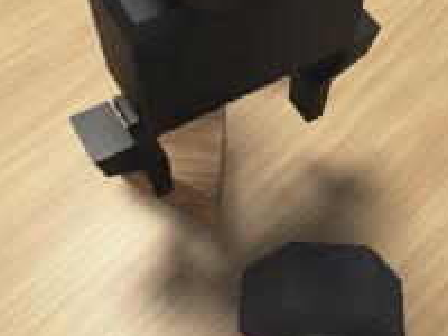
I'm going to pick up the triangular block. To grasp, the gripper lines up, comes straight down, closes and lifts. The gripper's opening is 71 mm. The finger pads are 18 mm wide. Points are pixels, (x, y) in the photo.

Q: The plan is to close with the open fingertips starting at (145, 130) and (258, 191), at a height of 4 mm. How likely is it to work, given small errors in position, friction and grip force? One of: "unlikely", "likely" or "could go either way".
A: could go either way
